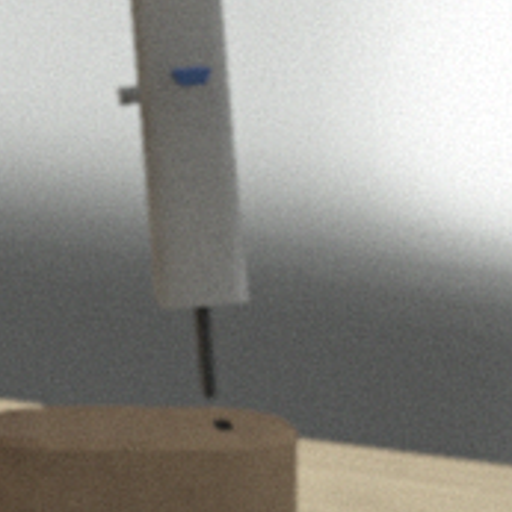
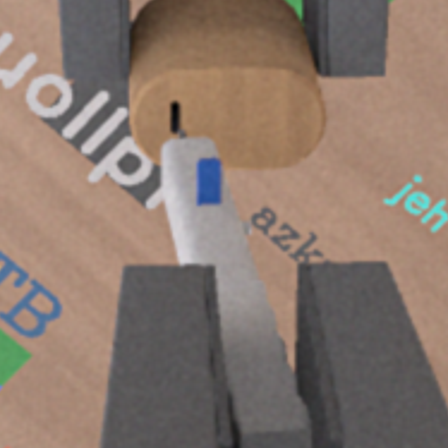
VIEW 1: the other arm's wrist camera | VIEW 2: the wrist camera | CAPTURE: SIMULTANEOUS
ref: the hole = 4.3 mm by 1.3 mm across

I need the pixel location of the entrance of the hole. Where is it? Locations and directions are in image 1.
(223, 425)
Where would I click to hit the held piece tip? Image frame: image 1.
(209, 393)
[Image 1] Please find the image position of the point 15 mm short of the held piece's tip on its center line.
(191, 188)
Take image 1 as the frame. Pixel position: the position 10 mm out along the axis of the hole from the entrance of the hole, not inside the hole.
(223, 286)
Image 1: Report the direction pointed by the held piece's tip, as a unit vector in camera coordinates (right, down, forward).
[0.09, 1.00, 0.03]
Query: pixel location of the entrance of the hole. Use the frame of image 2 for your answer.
(175, 117)
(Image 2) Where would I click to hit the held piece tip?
(181, 143)
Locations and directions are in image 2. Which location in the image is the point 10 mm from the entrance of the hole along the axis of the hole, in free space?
(177, 152)
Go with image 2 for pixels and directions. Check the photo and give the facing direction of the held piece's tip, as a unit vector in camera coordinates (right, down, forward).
[-0.12, -0.29, 0.95]
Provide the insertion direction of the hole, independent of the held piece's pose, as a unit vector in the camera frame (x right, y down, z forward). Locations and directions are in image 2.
[-0.03, -0.29, 0.96]
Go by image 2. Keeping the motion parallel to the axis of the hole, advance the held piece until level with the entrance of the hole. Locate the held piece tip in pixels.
(181, 137)
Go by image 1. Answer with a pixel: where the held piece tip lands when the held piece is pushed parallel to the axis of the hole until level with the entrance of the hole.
(208, 417)
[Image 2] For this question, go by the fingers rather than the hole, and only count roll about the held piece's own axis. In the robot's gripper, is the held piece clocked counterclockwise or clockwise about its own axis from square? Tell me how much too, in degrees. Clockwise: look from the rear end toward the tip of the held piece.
0 degrees
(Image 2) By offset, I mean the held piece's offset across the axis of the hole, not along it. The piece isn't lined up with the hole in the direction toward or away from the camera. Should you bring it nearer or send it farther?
Nearer
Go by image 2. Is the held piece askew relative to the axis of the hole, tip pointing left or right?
left
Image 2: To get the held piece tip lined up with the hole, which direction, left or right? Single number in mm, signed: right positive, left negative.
-0.6
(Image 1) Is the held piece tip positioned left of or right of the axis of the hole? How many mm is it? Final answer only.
1.0 mm left
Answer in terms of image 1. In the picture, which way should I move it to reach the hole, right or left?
right
